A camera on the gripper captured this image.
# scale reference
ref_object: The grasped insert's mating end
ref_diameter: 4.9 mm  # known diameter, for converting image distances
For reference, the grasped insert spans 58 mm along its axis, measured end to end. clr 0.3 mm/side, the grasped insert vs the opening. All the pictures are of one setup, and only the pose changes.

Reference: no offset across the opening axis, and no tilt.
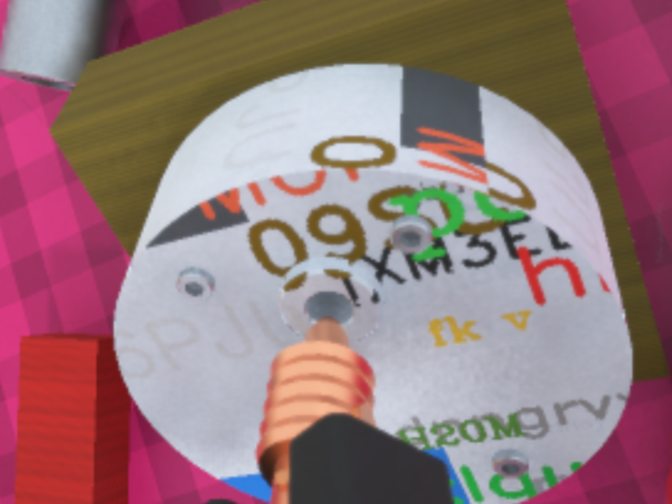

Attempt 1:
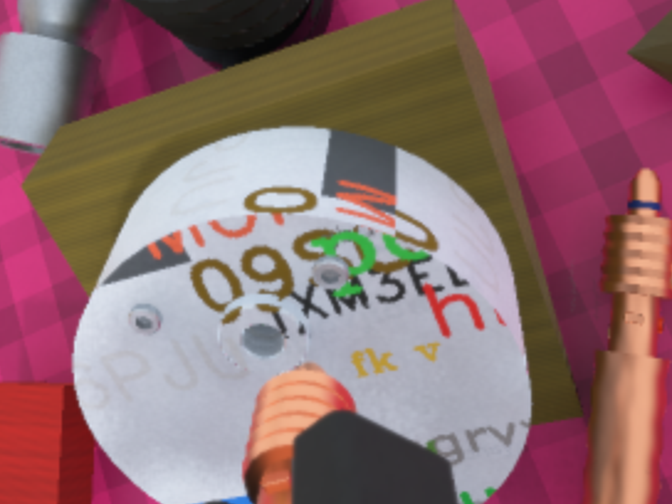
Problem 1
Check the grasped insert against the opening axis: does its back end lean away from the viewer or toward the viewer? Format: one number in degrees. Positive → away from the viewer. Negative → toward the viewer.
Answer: -8
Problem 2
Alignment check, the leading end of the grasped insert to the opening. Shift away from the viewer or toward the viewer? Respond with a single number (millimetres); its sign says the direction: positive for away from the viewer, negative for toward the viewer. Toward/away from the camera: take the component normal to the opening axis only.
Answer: 5.4
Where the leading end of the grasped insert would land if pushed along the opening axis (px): [317, 319]
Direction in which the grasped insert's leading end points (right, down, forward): [0.16, -0.39, 0.91]

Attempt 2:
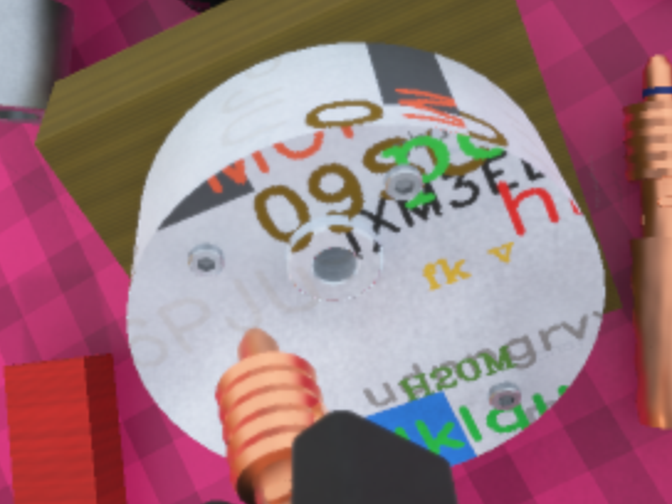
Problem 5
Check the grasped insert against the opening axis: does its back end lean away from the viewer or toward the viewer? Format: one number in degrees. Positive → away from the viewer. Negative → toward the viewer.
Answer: 4
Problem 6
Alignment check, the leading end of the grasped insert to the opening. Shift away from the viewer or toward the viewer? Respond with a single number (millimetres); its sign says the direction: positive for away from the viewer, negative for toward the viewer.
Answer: 0.0
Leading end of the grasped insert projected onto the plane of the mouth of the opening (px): [252, 273]
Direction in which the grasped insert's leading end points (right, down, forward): [-0.14, -0.58, 0.80]

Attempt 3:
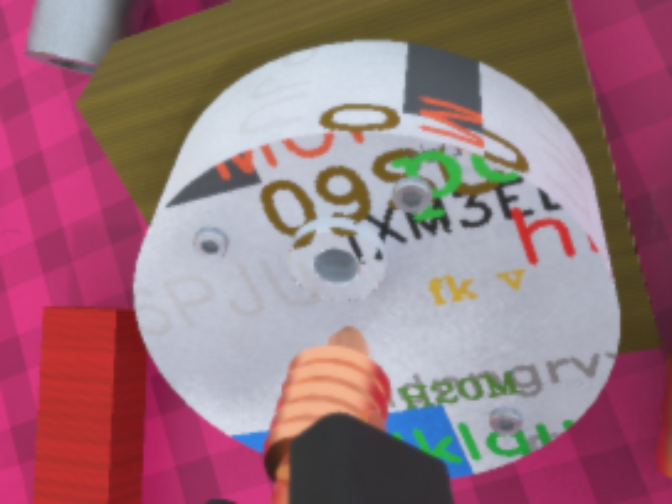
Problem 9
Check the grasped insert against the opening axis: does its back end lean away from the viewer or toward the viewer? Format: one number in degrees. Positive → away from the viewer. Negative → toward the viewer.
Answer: -2
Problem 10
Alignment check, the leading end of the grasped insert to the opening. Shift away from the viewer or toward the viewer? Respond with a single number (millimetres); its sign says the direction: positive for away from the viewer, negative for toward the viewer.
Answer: 0.2
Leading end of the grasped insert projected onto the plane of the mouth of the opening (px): [358, 269]
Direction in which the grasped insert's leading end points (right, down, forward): [0.28, -0.54, 0.80]

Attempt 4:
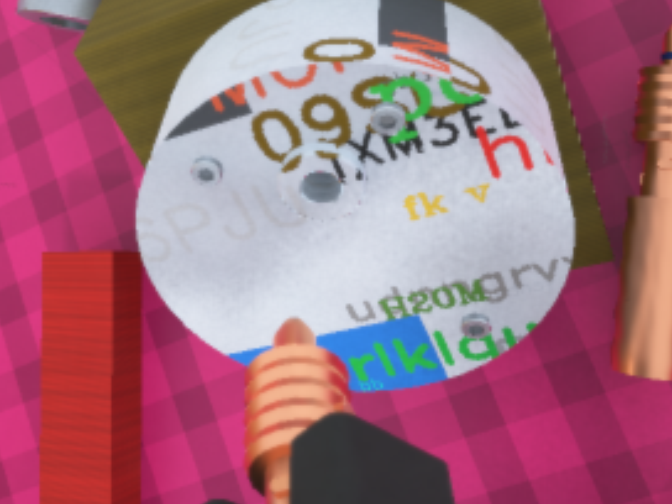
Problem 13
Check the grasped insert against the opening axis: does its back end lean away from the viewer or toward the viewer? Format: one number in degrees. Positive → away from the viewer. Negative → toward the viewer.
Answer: -1
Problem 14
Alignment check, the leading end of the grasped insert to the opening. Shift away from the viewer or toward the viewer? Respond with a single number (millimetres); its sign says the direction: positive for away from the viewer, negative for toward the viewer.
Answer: 0.9
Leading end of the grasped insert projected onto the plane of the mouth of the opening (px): [310, 182]
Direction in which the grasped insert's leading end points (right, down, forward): [0.03, -0.61, 0.79]
